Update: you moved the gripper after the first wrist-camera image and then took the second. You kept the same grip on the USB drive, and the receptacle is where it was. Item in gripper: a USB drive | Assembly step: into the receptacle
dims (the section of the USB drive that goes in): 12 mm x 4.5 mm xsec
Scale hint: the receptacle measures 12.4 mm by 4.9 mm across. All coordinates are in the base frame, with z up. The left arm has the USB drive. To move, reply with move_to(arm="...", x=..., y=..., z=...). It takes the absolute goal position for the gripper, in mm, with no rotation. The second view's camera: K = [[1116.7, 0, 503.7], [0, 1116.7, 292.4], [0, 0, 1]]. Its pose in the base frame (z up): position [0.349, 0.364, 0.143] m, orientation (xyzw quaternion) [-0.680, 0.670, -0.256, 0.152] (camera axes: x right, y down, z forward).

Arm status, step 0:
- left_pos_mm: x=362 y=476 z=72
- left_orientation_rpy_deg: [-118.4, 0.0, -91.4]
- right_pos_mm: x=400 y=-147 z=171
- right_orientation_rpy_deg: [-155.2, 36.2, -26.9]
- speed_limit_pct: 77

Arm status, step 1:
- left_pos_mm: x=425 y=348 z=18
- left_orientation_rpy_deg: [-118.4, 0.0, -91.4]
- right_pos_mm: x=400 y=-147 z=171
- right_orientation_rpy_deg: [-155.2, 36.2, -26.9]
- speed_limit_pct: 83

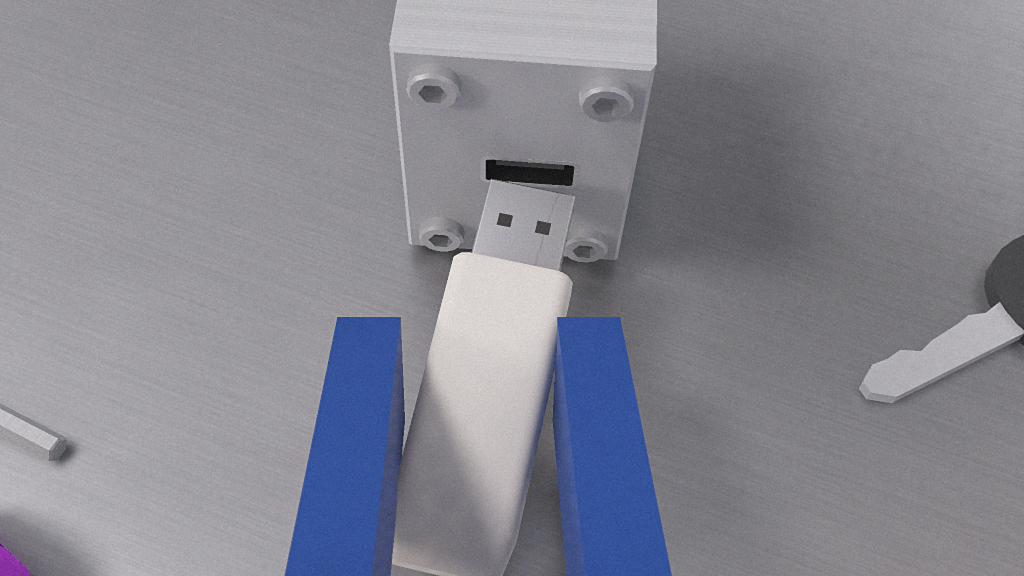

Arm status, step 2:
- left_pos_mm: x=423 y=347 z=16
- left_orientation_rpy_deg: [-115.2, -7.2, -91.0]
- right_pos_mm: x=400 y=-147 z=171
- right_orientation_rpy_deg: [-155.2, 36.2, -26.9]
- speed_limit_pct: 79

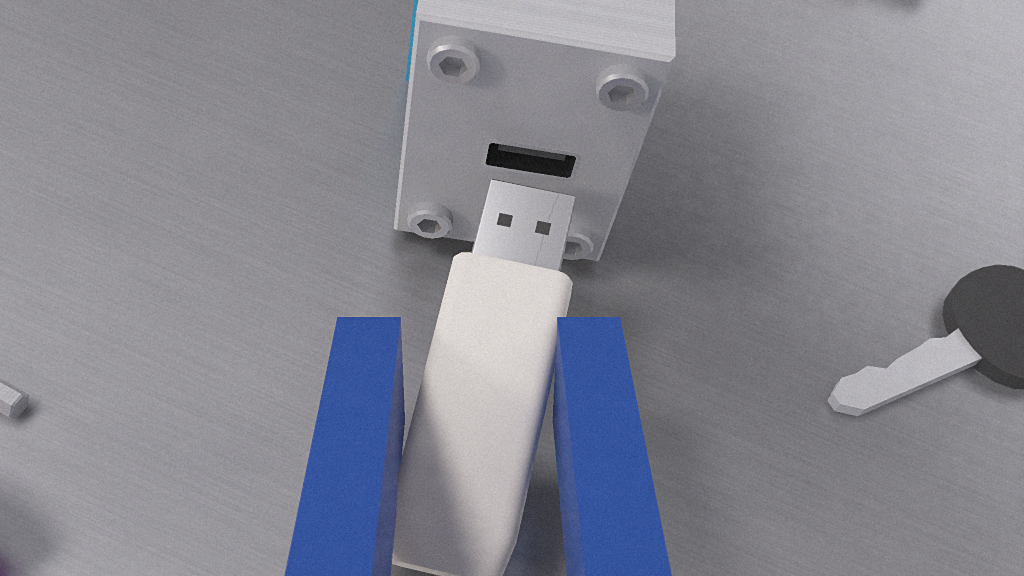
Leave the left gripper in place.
move_to(arm="left", x=423, y=347, z=16)
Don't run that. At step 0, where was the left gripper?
x=362 y=476 z=72
